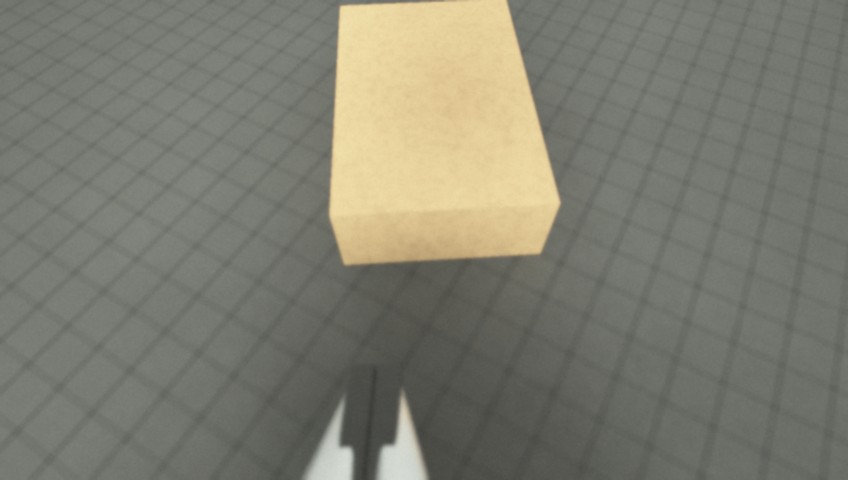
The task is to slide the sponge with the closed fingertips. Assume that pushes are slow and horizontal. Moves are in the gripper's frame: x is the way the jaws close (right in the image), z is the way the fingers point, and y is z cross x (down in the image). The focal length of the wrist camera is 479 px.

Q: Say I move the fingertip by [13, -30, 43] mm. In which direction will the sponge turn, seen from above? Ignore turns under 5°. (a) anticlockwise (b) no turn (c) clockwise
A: b

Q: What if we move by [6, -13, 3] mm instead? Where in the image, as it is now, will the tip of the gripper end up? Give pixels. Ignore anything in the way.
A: [402, 333]

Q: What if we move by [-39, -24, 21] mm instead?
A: [220, 262]

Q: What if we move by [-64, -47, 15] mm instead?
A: [77, 182]
